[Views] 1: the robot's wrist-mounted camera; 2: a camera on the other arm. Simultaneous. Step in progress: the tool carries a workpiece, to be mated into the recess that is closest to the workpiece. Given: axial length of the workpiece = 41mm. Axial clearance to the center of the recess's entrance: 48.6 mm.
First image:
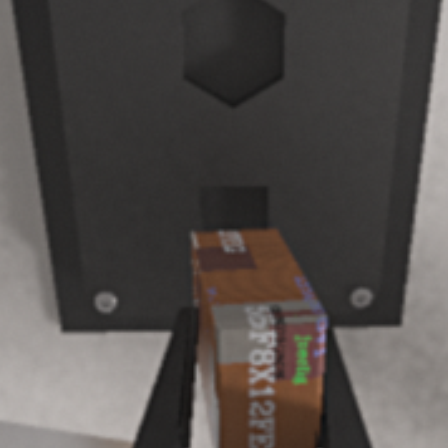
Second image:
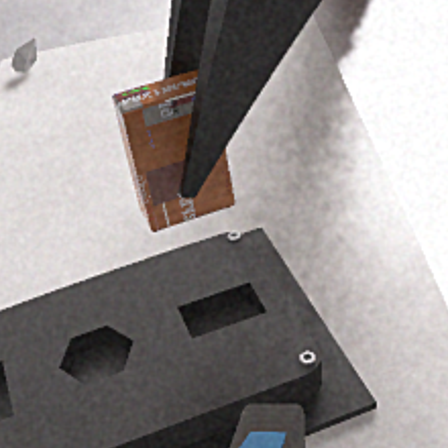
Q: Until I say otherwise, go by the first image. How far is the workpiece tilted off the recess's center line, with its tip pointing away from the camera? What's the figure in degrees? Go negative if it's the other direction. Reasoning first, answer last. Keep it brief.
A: If it were straight, the workpiece would be seen about 25° from end-on
It's seen about 25° from end-on
Its rear end leans 25 - 25 = 0°
So: 0
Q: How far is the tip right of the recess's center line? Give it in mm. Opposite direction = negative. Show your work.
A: Tip at (234, 293), recess at (234, 237)
Gap along the axis ≈ 48.6 mm
Pushed straight in, it lands at (229, 218)
Its miss has a component of 3.6 px left
Scale that way ≈ 3.7 px/mm
Offset = 3.6 / 3.7 = 1.0 mm
So: -1.0
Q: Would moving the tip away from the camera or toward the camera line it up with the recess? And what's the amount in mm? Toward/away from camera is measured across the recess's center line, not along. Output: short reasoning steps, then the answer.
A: The first image: tip at (234, 293), recess at (234, 237)
The second image: tip at (187, 208), recess at (221, 309)
Let g be the gap along the axis, d the offset away from the first image's camera, and s the offset to the right in the first image
s ≈ -1.0 mm
In the first image it looks 11.3 mm out along the axis: 0.34 g + 0.94 d + 0.01 s = 11.3
In the second image it looks 33.5 mm out along the axis: 0.72 g + 0.18 d + 0.67 s = 33.5
Solving: g = 48.9 mm, d = -5.6 mm
So: Away, 5.6 mm
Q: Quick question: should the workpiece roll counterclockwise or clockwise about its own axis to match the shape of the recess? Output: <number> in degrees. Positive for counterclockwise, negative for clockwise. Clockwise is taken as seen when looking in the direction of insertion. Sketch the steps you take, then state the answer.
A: Across its tip, its midline runs from (198, 295) to (270, 291)
Matched to the recess, that would run from (198, 295) to (270, 291)
So it's rolled about 0°
So: 0
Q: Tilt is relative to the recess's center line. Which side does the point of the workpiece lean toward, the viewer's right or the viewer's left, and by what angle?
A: The viewer's left, 6°
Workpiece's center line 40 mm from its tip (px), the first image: (268, 397)
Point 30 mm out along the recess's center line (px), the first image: (238, 282)
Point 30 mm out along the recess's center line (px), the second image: (210, 245)
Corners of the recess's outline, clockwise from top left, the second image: (177, 306), (249, 282), (267, 312), (191, 338)
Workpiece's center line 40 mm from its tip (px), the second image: (162, 93)
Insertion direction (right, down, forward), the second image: [-0.01, 0.66, 0.75]
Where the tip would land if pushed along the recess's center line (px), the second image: (208, 316)
